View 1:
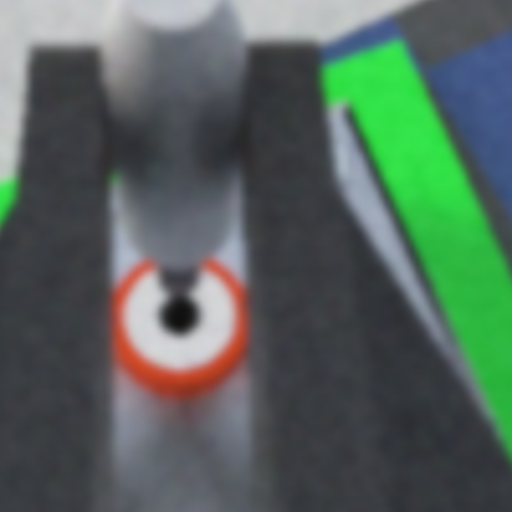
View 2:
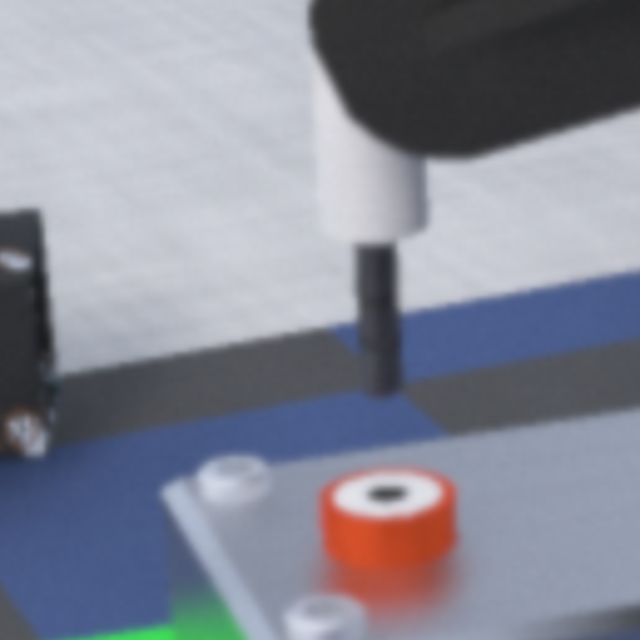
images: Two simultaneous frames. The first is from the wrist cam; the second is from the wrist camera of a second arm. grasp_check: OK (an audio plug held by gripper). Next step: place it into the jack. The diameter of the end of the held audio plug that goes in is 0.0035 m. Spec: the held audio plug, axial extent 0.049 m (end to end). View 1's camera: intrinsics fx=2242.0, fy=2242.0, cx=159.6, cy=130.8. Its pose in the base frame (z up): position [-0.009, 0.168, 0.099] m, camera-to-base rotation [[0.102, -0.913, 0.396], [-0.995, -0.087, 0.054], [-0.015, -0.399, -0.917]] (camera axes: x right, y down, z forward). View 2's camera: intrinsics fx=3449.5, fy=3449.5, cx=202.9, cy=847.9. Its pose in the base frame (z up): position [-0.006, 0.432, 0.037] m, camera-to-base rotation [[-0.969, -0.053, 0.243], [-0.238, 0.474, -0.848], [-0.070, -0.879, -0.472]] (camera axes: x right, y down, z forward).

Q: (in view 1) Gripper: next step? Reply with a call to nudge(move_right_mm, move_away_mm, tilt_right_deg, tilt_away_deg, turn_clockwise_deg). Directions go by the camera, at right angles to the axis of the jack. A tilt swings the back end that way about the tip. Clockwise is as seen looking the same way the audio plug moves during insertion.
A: nudge(0.0, 0.0, 0, 0, 0)
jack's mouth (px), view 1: (179, 315)
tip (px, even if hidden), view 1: (178, 278)
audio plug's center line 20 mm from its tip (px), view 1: (176, 179)
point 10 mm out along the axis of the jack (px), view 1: (178, 273)
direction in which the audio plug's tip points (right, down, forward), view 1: [0.01, 0.40, 0.92]
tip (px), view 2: (382, 393)
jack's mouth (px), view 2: (387, 494)
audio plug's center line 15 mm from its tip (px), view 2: (374, 213)
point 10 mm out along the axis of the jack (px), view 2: (382, 379)
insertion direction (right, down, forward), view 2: [0.07, 0.88, 0.47]
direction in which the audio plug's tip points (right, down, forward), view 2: [0.07, 0.88, 0.47]
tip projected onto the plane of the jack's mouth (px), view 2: (387, 494)
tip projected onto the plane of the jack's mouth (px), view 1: (179, 315)
